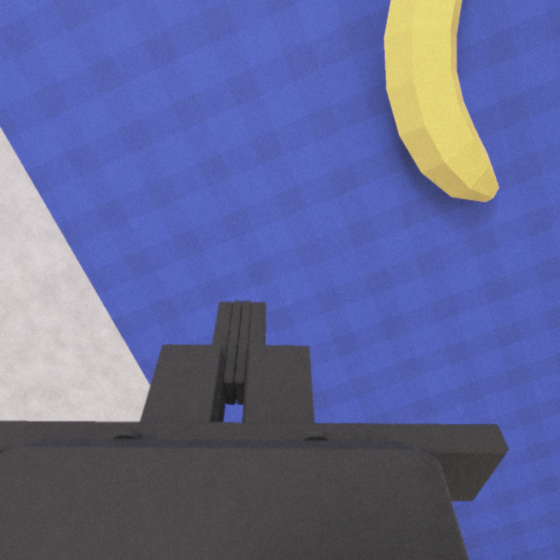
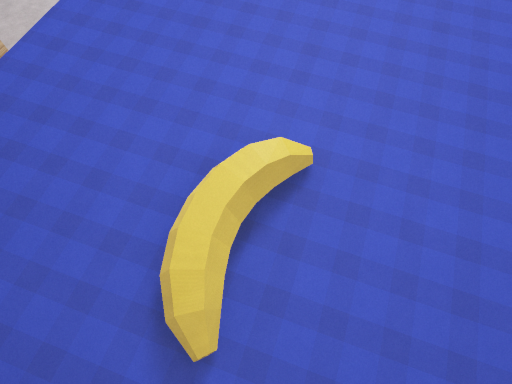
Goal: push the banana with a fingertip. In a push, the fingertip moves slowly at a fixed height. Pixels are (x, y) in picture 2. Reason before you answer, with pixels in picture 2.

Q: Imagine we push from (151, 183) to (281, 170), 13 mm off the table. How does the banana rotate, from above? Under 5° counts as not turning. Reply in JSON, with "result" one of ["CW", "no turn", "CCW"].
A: Center of mass: (225, 216)
Looking along the push, its line passes 25 mm left of the center of mass.
Pushing on the left turns it clockwise.
Answer: {"result": "CW"}
